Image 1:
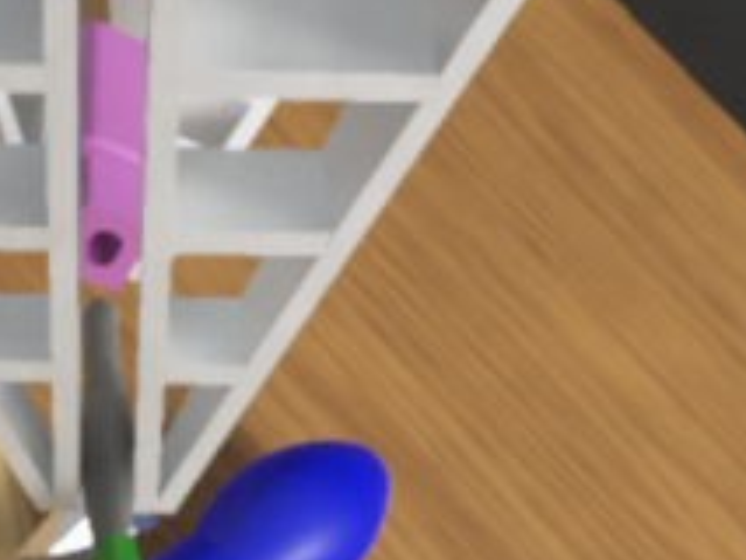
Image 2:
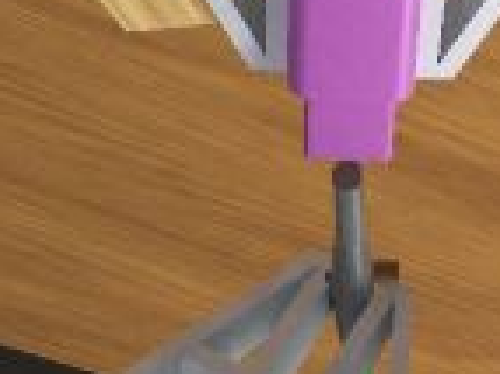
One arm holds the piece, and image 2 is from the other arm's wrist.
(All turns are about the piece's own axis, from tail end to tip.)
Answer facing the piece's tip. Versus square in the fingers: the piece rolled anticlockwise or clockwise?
Anticlockwise
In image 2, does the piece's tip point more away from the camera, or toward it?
Toward
